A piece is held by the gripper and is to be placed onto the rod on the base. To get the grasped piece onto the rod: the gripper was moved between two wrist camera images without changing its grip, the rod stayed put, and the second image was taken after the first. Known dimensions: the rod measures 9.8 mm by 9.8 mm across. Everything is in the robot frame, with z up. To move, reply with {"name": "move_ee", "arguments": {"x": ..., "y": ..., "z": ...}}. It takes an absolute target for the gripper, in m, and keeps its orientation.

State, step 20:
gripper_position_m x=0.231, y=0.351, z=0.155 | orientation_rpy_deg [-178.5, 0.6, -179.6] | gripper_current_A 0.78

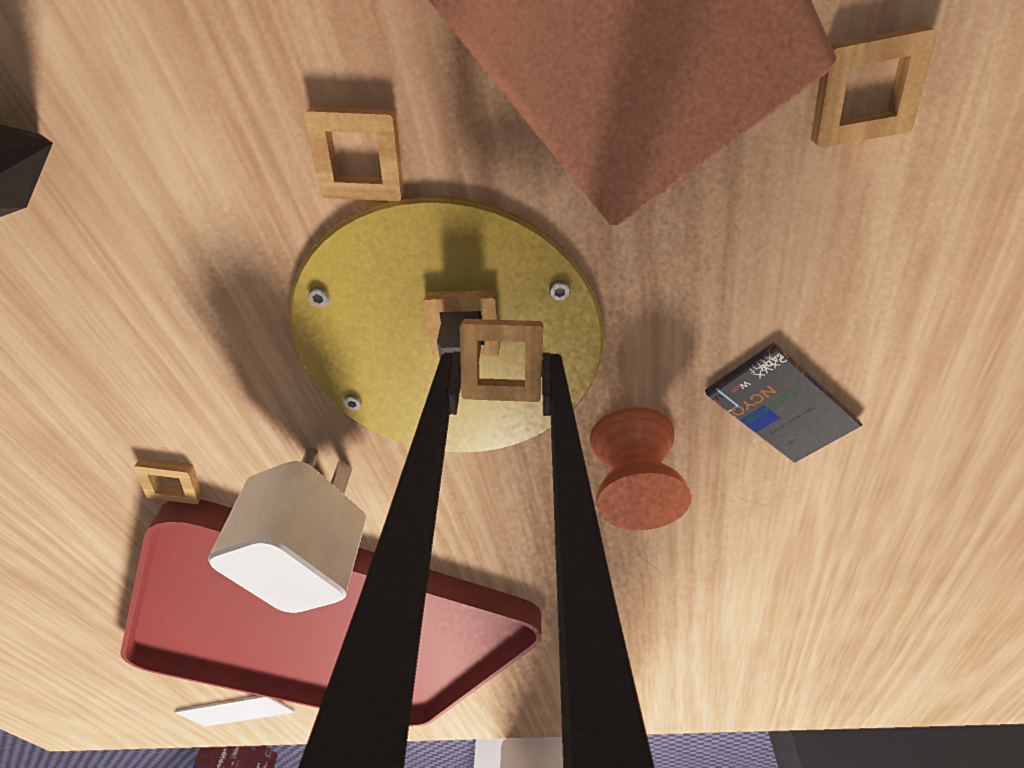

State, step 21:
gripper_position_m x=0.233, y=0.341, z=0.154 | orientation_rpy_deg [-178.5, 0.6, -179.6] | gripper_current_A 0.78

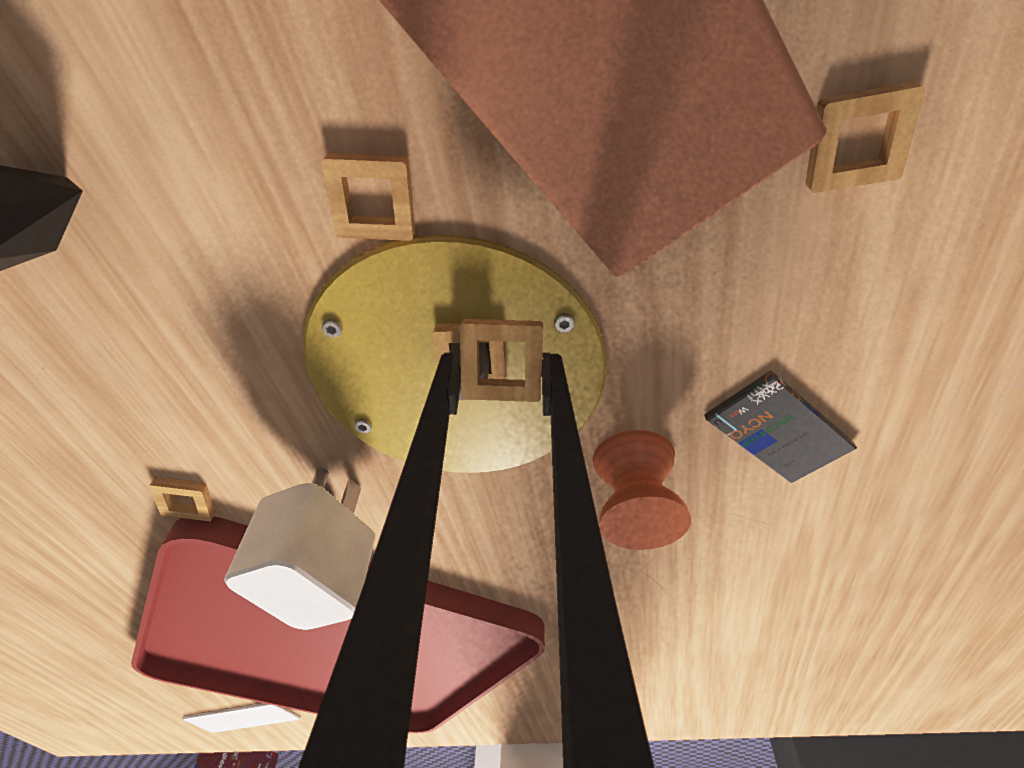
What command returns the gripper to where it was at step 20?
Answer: {"name": "move_ee", "arguments": {"x": 0.231, "y": 0.351, "z": 0.155}}
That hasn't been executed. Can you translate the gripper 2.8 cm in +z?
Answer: {"name": "move_ee", "arguments": {"x": 0.233, "y": 0.341, "z": 0.182}}
